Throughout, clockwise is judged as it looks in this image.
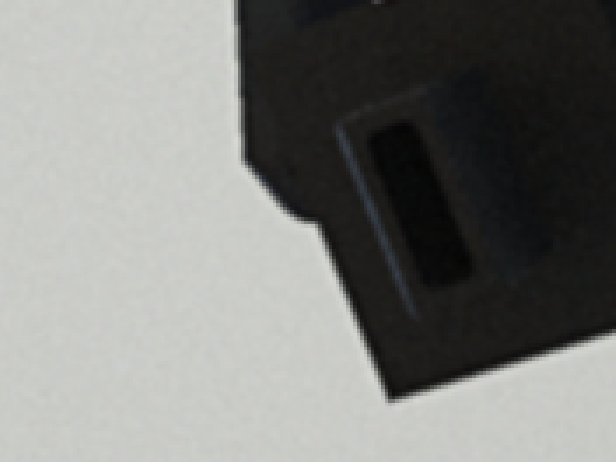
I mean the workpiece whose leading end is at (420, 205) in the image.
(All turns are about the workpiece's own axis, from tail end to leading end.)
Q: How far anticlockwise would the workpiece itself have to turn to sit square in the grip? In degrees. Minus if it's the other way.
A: -18
